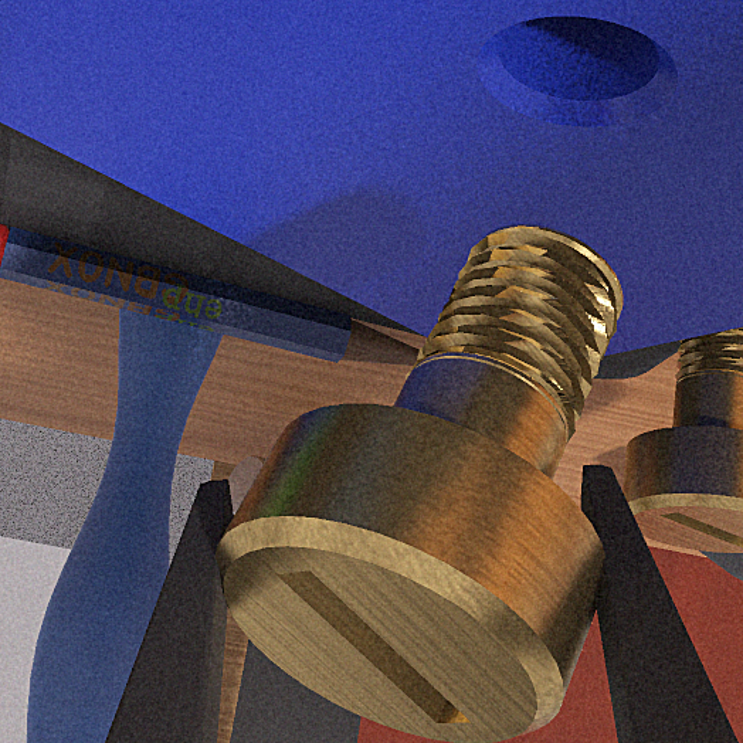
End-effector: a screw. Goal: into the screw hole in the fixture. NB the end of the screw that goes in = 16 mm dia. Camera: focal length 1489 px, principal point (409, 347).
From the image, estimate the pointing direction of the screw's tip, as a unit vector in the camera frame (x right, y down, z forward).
[0.38, -0.72, 0.58]
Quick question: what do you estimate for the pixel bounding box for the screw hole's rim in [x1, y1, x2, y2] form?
[496, 28, 657, 116]
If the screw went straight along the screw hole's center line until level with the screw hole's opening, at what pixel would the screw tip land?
(571, 78)
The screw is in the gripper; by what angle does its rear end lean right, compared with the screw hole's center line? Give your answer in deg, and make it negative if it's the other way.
-13.7
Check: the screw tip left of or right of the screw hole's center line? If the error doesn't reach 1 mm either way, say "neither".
neither
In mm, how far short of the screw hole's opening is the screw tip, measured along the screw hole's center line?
22.8 mm
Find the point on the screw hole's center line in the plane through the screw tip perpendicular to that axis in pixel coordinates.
(552, 277)
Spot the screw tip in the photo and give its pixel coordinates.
(547, 280)
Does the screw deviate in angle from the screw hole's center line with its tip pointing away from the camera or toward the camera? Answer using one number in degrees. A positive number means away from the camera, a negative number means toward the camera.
17.1
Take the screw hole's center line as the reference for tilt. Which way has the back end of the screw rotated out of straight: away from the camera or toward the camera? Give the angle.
Toward the camera, 17.1°
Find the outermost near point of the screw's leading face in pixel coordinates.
(559, 230)
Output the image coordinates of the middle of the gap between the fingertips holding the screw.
(406, 492)
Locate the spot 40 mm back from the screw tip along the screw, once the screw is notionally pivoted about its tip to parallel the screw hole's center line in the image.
(498, 697)
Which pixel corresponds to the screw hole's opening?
(576, 74)
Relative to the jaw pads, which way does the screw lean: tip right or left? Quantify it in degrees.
Right, 24.1°
